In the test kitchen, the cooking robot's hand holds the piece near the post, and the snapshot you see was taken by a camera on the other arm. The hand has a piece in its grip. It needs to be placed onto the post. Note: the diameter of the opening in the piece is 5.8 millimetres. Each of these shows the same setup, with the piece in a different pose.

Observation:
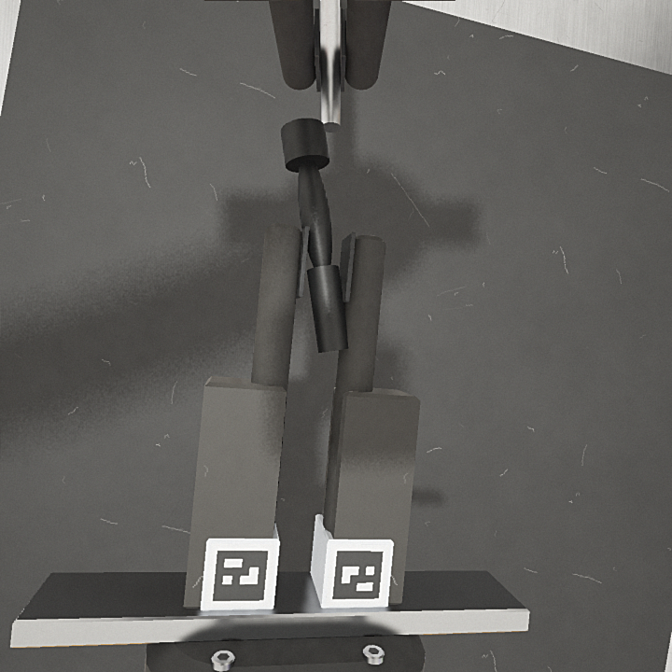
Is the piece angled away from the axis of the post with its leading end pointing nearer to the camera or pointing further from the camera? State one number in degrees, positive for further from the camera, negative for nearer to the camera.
-3.1

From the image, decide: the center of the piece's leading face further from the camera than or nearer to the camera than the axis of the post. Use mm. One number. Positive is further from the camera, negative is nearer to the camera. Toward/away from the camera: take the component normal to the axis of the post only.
-2

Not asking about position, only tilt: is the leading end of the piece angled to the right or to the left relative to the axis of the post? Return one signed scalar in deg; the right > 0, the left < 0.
-8.0

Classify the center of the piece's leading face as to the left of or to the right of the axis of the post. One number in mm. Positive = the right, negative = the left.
-8
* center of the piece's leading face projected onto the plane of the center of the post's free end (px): (302, 122)
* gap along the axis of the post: 1 mm

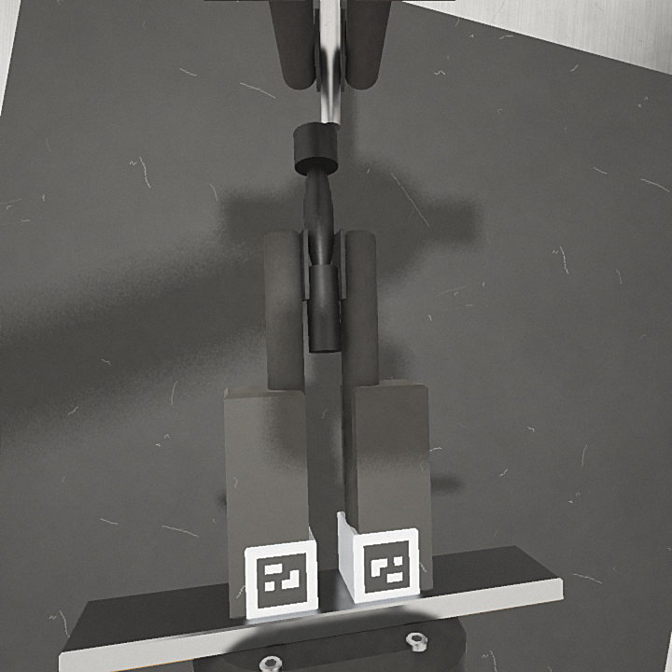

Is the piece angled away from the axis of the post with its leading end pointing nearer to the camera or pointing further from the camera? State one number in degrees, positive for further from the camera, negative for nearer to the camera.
2.3

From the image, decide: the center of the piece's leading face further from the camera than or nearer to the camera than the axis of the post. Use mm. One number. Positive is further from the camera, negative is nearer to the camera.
1

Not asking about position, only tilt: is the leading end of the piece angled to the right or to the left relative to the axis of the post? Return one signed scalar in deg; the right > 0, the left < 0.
-2.5

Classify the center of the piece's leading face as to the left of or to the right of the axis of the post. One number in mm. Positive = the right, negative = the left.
-4
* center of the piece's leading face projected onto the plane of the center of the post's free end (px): (314, 128)
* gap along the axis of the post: 1 mm

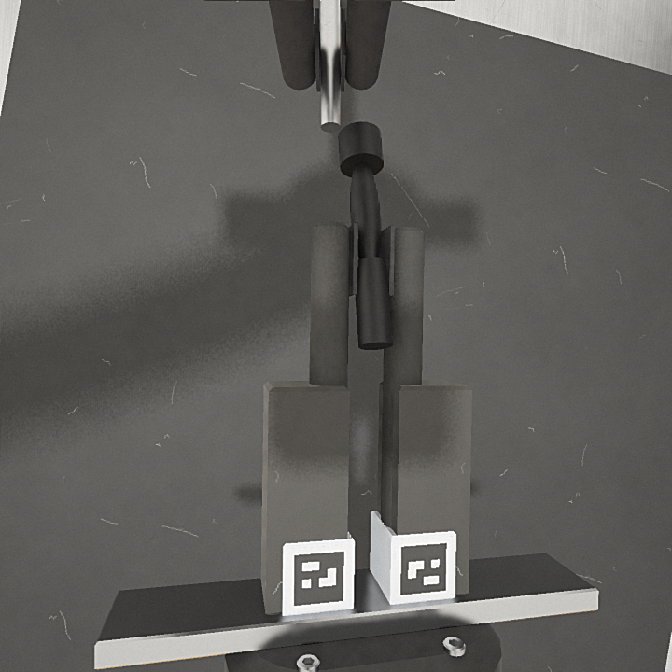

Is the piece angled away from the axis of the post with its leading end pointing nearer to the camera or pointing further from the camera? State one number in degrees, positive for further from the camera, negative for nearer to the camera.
8.8

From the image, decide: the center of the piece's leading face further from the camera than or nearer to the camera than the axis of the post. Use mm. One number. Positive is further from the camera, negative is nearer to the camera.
2

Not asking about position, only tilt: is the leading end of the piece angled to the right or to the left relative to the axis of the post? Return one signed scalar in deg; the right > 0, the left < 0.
-3.1

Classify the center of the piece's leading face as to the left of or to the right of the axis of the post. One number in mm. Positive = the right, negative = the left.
8
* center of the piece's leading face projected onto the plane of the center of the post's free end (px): (359, 131)
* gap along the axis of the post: 1 mm

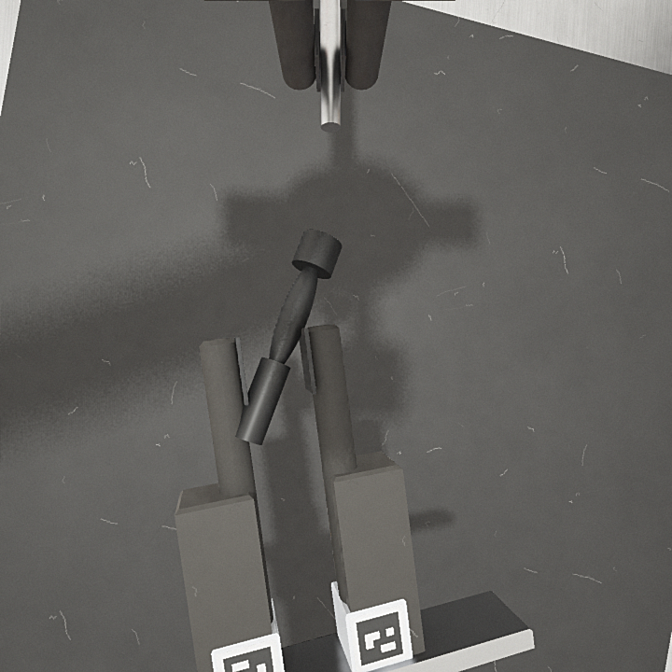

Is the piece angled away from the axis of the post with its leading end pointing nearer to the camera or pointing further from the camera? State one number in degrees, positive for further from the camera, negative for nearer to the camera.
5.9

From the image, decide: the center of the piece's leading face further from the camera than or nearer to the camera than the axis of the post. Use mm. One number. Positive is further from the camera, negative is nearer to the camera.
10

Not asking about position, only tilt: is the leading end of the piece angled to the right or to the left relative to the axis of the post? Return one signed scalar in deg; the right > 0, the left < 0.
19.9

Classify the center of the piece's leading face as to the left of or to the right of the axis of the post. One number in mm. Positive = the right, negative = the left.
-2
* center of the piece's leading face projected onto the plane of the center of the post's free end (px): (322, 145)
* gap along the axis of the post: 28 mm
